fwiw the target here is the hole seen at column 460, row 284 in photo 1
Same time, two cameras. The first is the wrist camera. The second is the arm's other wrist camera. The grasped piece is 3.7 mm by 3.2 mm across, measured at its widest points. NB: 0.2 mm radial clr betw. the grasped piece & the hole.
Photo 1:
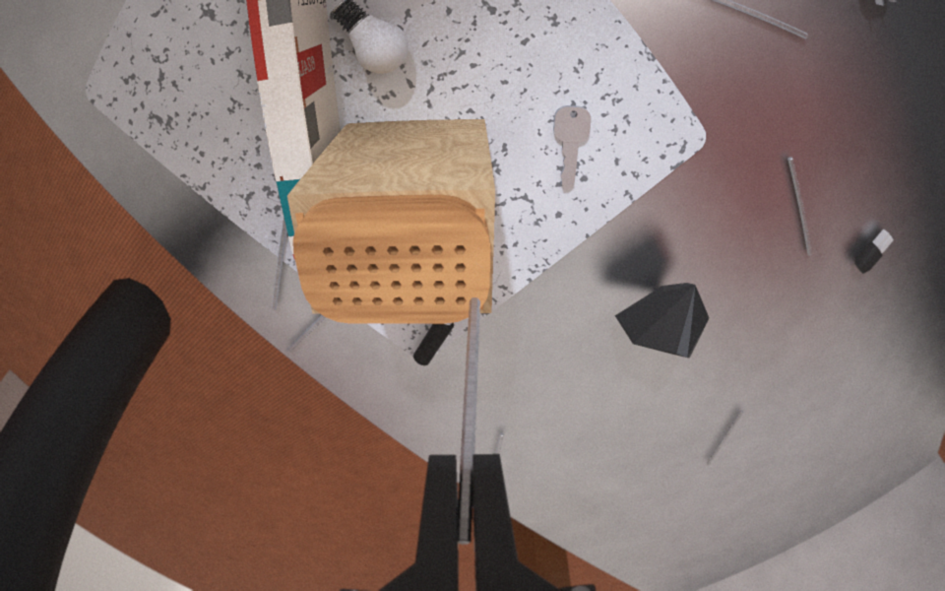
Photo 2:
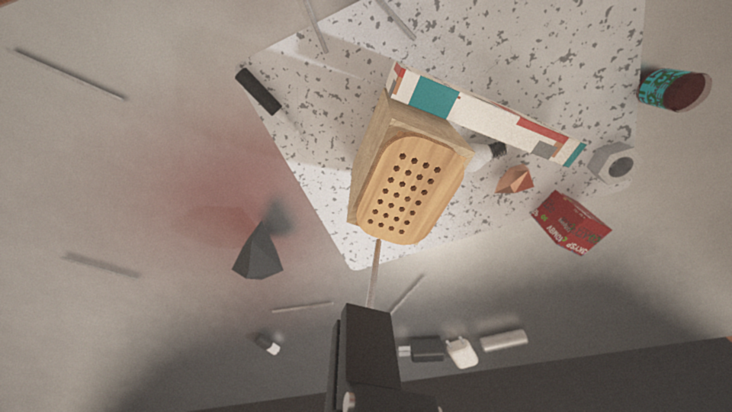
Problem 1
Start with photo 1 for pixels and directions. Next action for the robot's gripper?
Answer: Swing the grasped piece's back end 2.8° to the right and 7.9° toward the viewer, pivoting on its leading end. Move the grasped piece 5.0 mm to the left. Then slide it straight in.
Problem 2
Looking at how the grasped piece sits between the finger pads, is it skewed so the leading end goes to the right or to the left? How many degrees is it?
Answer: 3.5° right
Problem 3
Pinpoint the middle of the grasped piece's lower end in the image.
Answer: (474, 300)
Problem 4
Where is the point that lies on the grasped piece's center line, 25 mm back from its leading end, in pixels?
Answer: (472, 357)
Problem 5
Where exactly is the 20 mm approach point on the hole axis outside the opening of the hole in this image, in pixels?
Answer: (460, 319)
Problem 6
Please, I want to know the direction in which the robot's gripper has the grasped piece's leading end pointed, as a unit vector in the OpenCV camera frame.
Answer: [0.04, -0.69, 0.73]
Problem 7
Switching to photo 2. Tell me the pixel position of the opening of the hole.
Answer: (380, 225)
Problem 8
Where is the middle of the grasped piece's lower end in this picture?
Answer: (378, 240)
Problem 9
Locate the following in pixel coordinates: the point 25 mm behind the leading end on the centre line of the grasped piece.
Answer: (375, 266)
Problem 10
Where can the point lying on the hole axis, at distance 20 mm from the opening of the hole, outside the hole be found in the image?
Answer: (382, 245)
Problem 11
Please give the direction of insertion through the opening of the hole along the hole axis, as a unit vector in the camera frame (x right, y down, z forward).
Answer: [0.01, -0.52, 0.85]
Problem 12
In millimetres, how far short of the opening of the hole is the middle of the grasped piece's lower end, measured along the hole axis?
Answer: 10.1 mm
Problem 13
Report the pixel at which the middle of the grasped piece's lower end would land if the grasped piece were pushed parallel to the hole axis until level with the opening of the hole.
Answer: (378, 231)
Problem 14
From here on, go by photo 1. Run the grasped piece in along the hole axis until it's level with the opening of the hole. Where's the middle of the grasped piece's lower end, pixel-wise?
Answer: (474, 284)
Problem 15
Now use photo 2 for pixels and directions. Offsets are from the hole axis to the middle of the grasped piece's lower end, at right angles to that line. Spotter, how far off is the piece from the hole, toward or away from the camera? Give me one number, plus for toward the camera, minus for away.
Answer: -4.6 mm
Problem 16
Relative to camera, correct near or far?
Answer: Near
